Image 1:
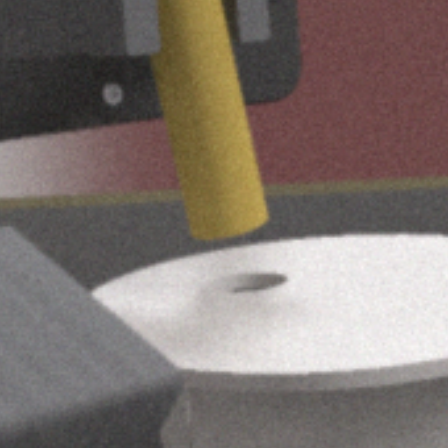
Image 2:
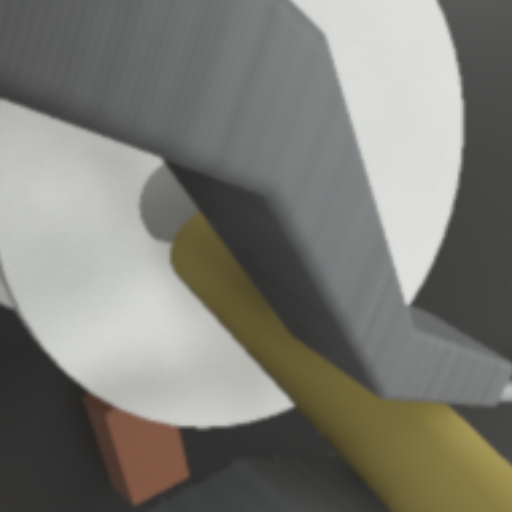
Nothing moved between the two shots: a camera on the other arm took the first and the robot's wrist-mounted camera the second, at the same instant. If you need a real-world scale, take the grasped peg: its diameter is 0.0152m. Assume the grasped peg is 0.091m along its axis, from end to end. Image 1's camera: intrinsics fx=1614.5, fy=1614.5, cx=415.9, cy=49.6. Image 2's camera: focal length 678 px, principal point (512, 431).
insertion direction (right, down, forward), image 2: [-0.77, -0.50, 0.39]
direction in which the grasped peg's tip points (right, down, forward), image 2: [-0.69, -0.65, 0.34]
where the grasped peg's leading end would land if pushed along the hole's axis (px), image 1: (233, 283)
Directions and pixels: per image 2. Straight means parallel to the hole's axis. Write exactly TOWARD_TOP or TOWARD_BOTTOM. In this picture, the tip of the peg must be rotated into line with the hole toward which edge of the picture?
TOWARD_BOTTOM
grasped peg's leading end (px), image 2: (216, 248)
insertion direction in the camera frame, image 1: [0.05, 0.99, 0.10]
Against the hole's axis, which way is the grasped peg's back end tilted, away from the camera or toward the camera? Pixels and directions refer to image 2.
away
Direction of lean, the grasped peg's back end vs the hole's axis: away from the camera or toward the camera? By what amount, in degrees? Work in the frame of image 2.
away, 3°
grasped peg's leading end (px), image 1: (229, 224)
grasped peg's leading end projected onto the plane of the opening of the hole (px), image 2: (173, 220)
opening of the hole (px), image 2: (185, 204)
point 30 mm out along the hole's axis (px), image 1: (239, 130)
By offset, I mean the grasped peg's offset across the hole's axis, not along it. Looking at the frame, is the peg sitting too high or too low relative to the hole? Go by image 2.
Too low
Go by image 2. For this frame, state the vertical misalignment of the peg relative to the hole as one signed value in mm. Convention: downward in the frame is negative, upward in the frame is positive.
-3 mm
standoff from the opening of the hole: 12 mm
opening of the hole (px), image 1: (249, 281)
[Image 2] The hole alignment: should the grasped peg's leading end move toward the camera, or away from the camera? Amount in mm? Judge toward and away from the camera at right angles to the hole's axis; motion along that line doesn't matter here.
0 mm
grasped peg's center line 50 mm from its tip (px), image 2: (417, 454)
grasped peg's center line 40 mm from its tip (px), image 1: (185, 27)
